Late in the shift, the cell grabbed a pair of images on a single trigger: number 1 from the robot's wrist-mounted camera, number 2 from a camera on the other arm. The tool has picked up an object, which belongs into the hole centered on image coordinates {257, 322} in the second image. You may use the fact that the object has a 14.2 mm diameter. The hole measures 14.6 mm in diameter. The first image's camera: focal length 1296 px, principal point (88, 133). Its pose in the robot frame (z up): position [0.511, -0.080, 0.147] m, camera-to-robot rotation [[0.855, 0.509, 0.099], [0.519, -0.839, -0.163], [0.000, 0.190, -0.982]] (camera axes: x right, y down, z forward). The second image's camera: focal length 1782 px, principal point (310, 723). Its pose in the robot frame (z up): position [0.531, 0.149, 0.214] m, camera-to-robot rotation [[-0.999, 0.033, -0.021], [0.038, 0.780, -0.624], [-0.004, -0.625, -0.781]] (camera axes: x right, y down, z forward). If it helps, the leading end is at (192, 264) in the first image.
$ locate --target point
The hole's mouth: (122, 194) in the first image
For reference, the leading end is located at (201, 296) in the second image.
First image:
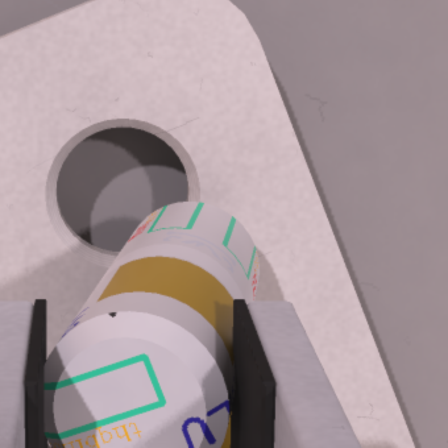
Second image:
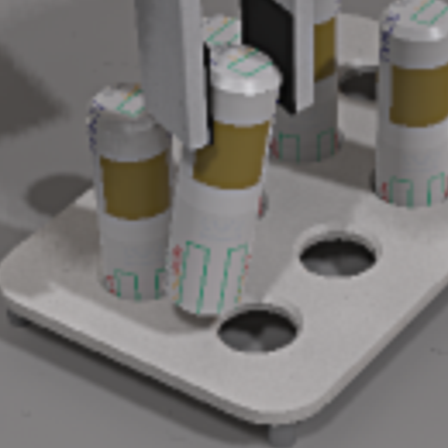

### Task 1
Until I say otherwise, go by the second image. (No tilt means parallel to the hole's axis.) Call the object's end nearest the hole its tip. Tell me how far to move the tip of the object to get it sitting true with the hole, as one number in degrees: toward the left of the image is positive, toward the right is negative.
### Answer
-10°
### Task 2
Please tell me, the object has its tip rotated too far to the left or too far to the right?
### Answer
Too far to the left.
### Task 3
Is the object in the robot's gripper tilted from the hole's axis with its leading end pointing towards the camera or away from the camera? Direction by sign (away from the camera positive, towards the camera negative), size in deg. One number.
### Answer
-3
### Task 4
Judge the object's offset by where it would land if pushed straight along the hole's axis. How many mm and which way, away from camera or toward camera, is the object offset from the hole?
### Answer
1.9 mm away from the camera.
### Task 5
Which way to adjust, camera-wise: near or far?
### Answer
Near.
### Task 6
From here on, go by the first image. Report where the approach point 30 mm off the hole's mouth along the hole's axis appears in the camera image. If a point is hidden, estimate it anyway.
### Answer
(131, 277)
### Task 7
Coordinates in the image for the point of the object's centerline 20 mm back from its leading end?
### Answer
(170, 317)
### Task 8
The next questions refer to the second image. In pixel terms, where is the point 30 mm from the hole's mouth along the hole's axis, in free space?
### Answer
(252, 178)
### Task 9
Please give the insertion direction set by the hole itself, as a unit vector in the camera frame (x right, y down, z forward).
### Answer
[0.00, 0.62, 0.78]
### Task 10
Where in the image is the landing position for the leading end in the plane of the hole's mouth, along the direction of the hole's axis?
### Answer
(203, 318)
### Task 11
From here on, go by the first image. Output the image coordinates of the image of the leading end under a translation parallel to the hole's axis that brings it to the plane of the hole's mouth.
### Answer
(189, 252)
